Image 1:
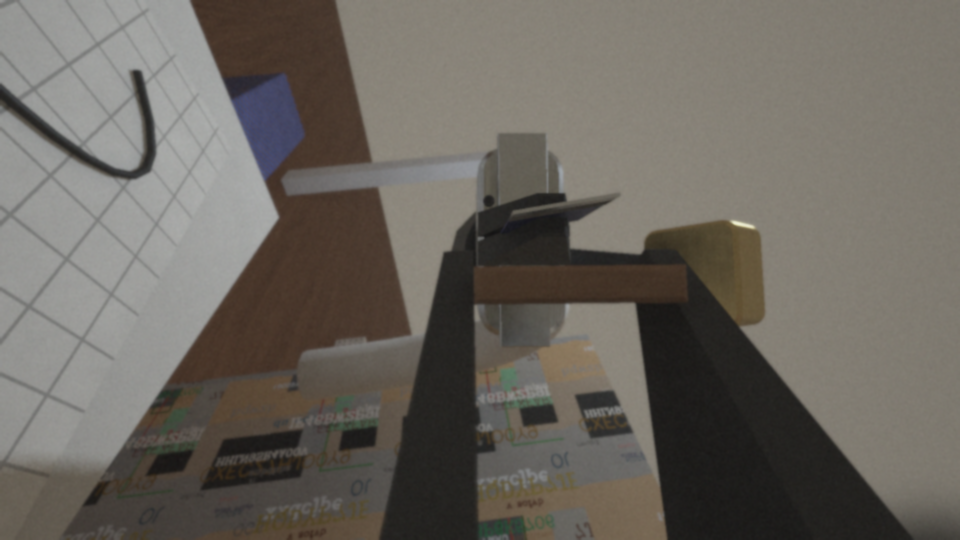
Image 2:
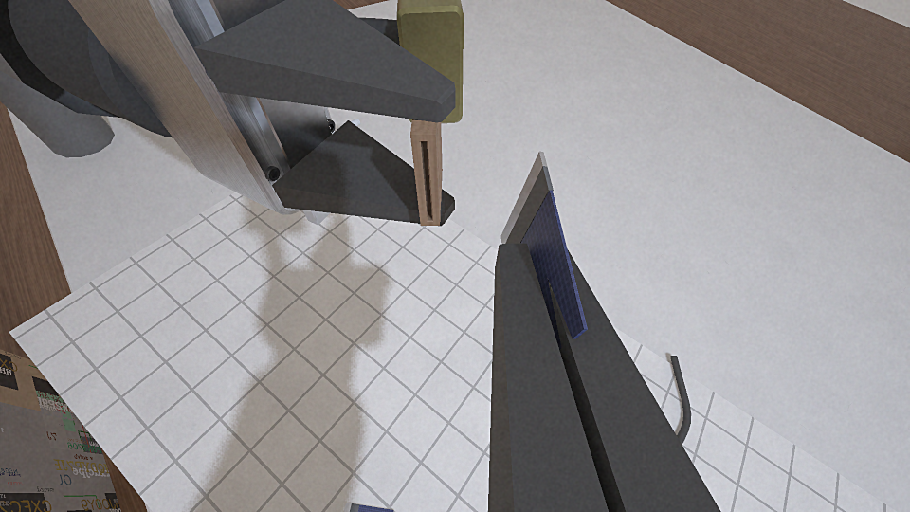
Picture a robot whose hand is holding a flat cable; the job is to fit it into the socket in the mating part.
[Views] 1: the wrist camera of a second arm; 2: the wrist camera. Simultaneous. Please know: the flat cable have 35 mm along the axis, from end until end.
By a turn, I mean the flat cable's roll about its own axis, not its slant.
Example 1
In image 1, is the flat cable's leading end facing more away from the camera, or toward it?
Toward
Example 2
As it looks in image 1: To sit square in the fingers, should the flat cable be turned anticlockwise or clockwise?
Clockwise
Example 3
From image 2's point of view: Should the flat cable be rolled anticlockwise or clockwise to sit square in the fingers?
Anticlockwise
